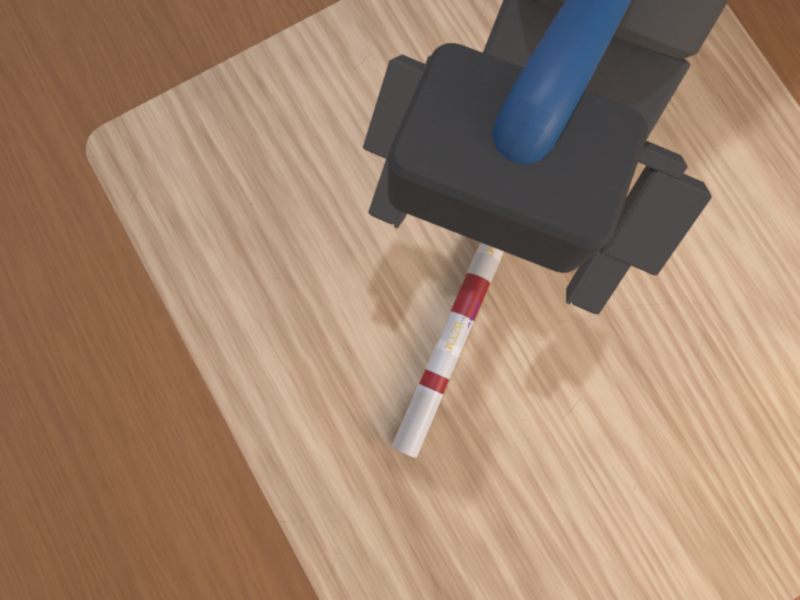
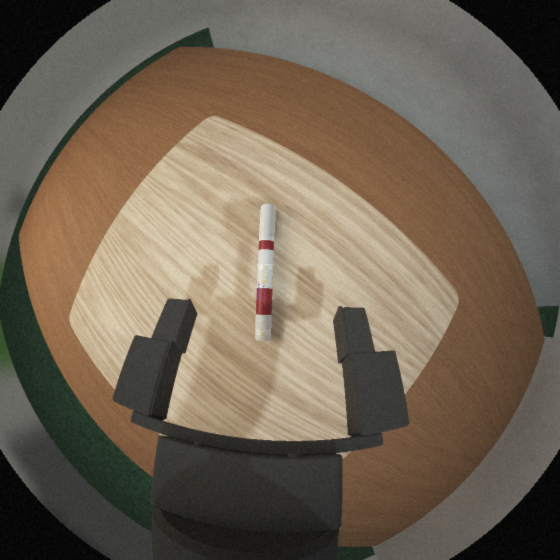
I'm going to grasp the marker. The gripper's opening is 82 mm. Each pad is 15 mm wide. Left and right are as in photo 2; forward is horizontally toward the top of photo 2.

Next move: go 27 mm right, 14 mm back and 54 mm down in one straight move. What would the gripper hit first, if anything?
Nothing
